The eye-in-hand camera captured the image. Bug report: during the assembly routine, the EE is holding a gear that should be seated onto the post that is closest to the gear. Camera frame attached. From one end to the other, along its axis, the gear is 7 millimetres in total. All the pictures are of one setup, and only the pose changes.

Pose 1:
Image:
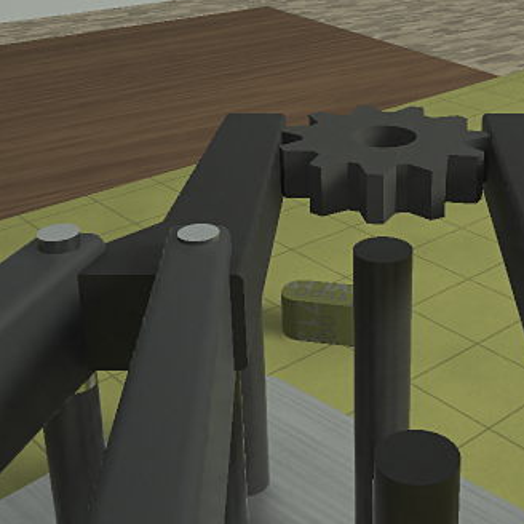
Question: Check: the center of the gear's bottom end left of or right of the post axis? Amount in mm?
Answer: 0 mm
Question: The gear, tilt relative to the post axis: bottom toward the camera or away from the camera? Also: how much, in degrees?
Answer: 0 degrees
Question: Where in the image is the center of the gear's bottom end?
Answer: [383, 181]

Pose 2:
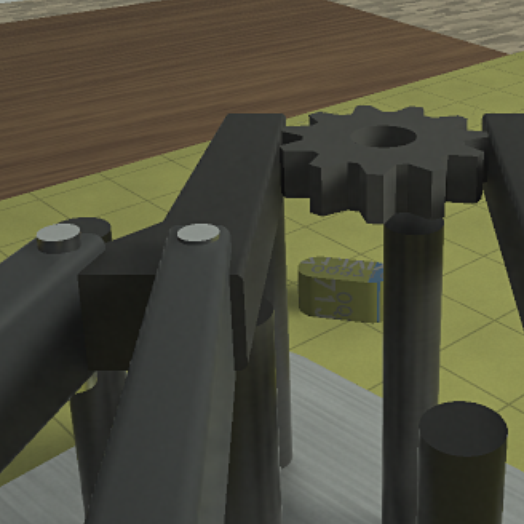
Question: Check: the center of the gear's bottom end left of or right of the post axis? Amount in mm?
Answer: 5 mm left
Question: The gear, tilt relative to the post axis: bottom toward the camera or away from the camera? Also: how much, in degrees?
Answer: 1 degree toward
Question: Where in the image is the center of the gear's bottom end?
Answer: [383, 181]

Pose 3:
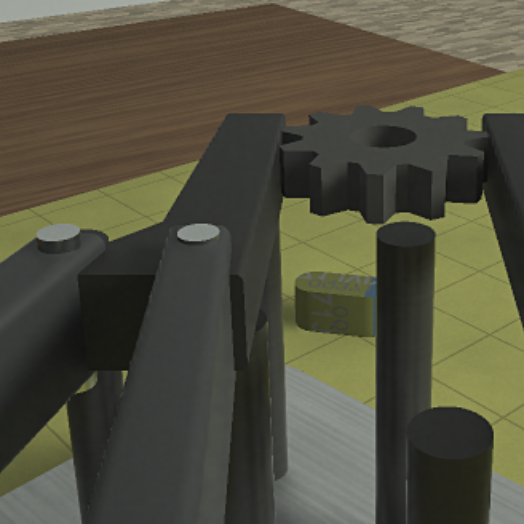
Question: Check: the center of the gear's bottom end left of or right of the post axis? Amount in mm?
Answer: 4 mm left
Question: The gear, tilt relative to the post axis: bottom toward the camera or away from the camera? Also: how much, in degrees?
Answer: 0 degrees
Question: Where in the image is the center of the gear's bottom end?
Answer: [383, 181]

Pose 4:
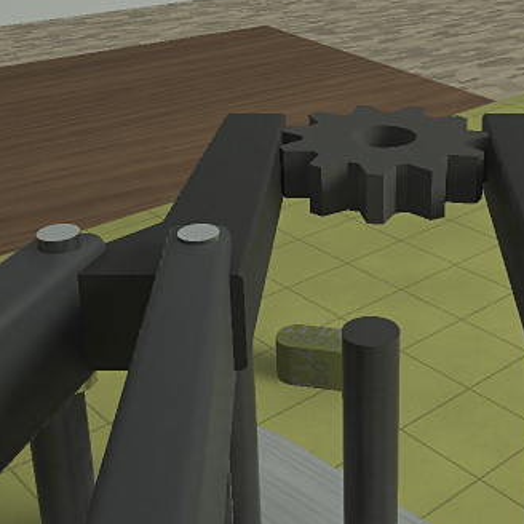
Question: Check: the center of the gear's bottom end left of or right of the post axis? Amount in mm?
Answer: 2 mm right
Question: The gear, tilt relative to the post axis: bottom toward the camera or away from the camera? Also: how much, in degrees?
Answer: 0 degrees
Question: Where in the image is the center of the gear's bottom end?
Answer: [383, 181]
